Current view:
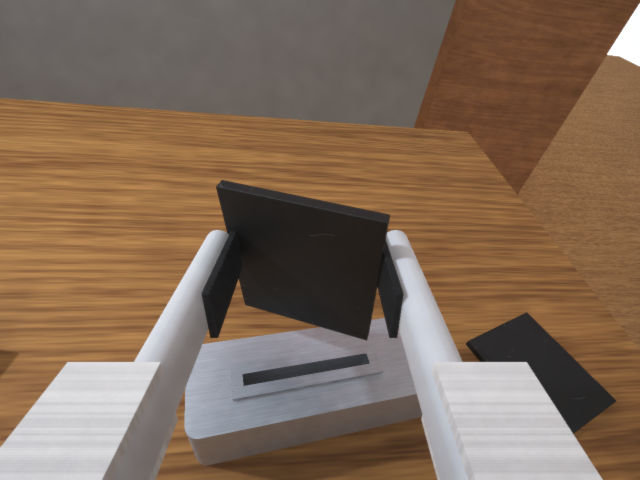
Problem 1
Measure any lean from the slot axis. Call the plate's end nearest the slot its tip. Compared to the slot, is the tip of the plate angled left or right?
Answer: Right.

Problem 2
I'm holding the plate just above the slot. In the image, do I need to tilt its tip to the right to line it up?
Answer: No

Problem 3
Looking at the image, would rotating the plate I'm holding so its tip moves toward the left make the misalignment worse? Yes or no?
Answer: No

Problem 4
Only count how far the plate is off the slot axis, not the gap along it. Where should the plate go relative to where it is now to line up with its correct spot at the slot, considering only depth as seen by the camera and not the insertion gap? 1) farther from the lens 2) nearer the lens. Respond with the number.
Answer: 2

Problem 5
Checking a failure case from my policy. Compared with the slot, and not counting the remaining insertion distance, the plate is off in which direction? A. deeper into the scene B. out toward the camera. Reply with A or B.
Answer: A

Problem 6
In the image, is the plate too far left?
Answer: Yes

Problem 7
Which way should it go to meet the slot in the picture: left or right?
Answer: Right

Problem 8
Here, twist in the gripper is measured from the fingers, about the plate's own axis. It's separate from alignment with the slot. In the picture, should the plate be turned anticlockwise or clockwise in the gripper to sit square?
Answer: anticlockwise

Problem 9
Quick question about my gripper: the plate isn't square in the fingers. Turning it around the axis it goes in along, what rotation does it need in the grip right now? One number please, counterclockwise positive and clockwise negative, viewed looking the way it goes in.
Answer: 19°

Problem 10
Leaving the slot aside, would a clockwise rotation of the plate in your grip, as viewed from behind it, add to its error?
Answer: Yes

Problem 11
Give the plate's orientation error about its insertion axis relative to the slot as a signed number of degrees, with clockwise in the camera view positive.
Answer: 32°

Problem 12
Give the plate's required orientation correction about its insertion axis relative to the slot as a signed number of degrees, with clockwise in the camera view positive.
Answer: -32°

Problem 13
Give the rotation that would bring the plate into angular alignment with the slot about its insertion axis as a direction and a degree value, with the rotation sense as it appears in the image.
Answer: anticlockwise 32 deg
